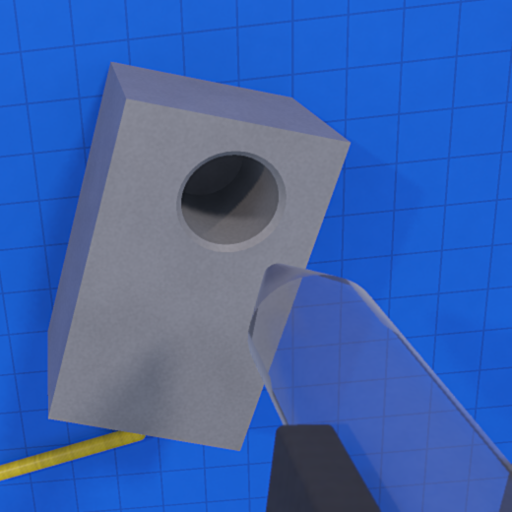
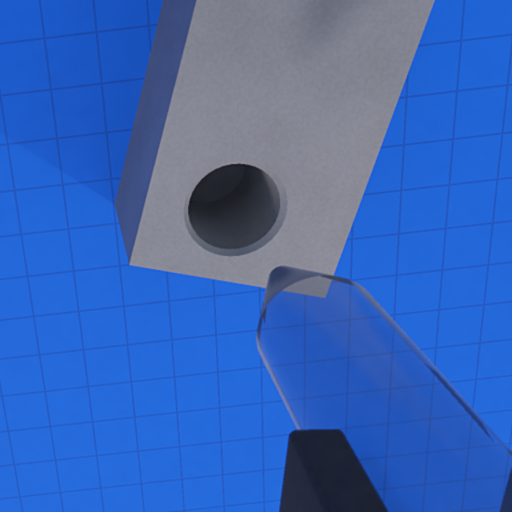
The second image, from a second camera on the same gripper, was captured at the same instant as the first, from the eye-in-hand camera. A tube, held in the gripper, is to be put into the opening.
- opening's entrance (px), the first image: [231, 202]
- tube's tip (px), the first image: [277, 275]
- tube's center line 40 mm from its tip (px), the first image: [390, 454]
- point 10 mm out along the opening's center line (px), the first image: [244, 223]
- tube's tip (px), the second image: [281, 277]
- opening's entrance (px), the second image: [235, 209]
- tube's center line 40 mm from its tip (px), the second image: [395, 444]
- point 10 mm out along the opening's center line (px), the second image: [248, 228]
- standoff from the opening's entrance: 30 mm
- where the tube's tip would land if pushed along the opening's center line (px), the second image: [235, 209]
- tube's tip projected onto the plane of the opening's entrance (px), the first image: [231, 202]
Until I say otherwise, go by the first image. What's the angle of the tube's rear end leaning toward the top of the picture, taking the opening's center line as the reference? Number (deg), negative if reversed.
0.0
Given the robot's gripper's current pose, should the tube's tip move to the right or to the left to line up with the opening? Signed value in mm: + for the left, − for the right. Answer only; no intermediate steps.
0
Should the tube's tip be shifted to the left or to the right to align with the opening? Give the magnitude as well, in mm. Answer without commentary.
0 mm
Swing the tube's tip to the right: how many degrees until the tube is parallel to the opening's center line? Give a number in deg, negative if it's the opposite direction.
0.0
